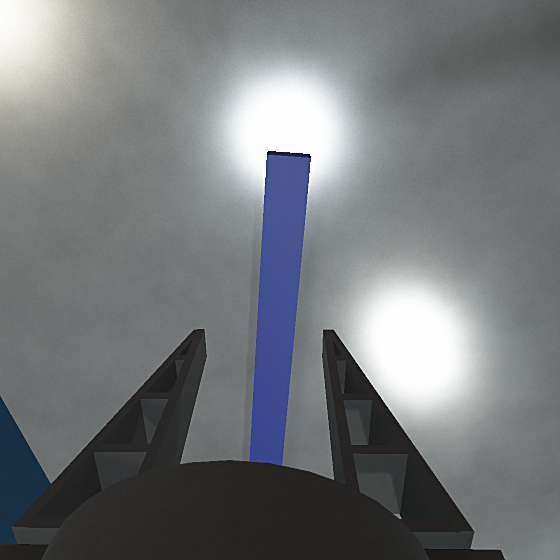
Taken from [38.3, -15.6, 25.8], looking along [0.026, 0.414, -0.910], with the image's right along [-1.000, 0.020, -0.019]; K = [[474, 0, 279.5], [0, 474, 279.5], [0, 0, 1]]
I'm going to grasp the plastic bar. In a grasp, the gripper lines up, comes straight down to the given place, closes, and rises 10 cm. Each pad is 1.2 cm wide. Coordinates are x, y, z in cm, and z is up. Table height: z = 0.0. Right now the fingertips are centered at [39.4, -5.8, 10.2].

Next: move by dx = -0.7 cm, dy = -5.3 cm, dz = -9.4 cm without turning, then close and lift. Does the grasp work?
Yes.
